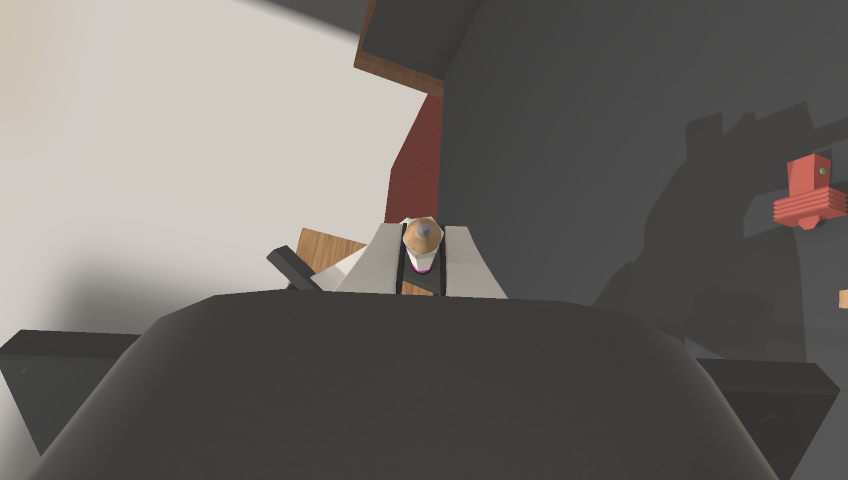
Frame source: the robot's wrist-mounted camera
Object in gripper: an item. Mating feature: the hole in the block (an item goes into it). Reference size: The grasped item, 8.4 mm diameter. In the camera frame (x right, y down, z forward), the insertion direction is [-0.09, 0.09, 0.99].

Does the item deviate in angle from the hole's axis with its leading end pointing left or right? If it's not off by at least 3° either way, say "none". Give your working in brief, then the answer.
Leading end at (422, 262)
50 mm back along its center line: (422, 255)
If it were straight, that would be at (435, 255)
The difference has a component of 13.1 px left
At about 3.08 px/mm, that's 13.1 / 3.08 = 4.3 mm
Its tail end leans asin(4.3 / 50) = 5° that way, so its leading end points right
Answer: Right
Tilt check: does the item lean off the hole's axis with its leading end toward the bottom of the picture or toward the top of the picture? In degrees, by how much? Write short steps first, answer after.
Leading end at (422, 262)
50 mm back along its center line: (422, 255)
If it were straight, that would be at (435, 255)
The difference has a component of 0.4 px toward the top of the picture
At about 3.09 px/mm, that's 0.4 / 3.09 = 0.1 mm
Its tail end leans asin(0.1 / 50) = 0° that way
Answer: 0°
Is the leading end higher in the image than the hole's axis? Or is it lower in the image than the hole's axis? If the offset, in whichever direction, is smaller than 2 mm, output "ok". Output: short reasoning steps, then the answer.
Leading end at (422, 262), hole at (422, 263)
Gap along the axis ≈ 0.4 mm
Pushed straight in, it lands at (422, 262)
Its miss has a component of 0.7 px toward the top of the picture
Scale that way ≈ 2.38 px/mm
Offset = 0.7 / 2.38 = 0.3 mm
Answer: ok
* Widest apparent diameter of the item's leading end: 15 px
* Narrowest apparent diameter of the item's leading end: 15 px
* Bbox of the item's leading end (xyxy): [414, 255, 429, 270]
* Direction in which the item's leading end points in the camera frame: [-0.01, 0.09, 1.00]
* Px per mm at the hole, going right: 2.4
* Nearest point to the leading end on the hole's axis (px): (422, 263)
